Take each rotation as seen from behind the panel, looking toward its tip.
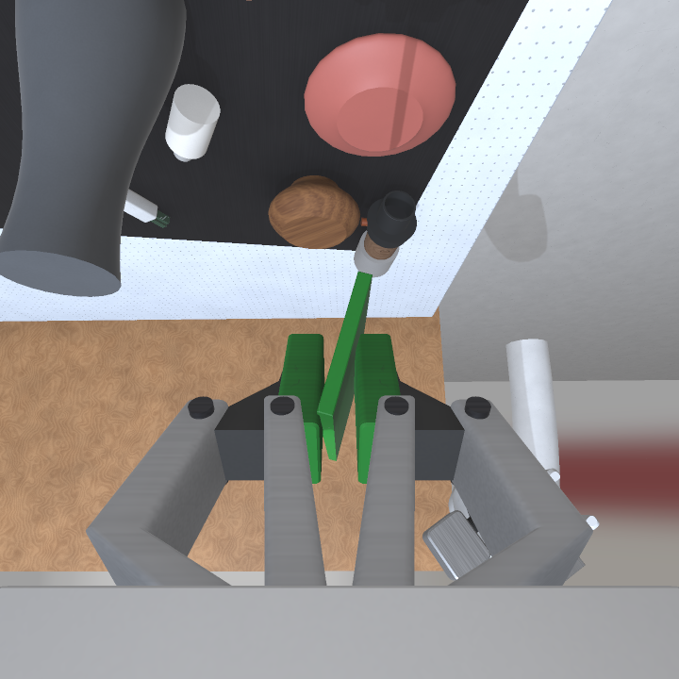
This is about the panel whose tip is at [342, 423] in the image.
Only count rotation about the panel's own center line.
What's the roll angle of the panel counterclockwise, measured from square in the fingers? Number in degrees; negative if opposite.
-15
